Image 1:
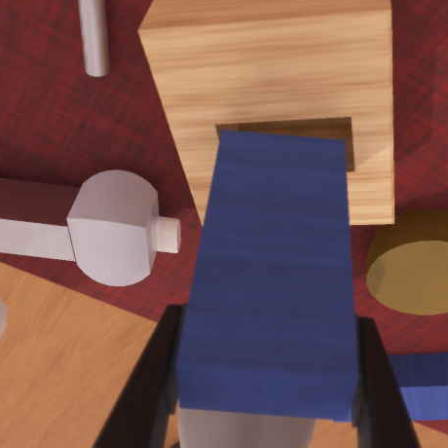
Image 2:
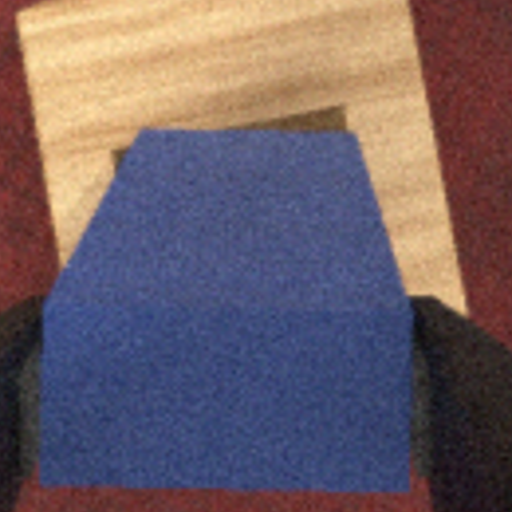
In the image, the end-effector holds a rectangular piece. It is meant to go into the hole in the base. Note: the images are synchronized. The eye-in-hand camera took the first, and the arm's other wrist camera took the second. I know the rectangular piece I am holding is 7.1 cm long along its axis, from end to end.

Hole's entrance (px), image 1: [286, 148]
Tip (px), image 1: [281, 157]
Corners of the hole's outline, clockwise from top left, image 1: [214, 124], [351, 116], [355, 171], [228, 177]
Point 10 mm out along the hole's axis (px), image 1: [283, 172]
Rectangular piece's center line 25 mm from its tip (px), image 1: [276, 222]
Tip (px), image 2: [247, 182]
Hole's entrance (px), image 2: [239, 190]
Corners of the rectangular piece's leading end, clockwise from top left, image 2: [140, 128], [356, 132], [354, 237], [138, 233]
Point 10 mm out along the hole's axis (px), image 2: [239, 207]
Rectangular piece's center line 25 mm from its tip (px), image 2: [242, 235]
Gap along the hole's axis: 0.0022 m
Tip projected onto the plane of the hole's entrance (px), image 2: [247, 179]
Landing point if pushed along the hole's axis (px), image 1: [281, 152]
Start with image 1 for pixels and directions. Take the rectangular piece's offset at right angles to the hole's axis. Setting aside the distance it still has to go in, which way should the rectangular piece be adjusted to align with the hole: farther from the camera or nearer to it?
Nearer
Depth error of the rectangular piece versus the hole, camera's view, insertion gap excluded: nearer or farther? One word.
farther
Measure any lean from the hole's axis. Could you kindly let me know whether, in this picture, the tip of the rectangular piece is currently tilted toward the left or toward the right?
The tip is tilted toward the left.
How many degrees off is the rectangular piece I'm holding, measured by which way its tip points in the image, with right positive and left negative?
-2.0°
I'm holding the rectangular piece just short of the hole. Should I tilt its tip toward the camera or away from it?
Toward the camera.
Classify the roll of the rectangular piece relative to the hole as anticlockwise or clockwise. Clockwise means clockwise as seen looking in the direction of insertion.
Clockwise
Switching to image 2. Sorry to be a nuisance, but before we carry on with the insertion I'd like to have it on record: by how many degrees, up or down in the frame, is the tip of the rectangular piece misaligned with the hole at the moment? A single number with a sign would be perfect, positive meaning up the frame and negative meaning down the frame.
+1.8°
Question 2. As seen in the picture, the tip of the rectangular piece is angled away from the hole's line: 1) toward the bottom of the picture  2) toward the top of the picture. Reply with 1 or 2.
2
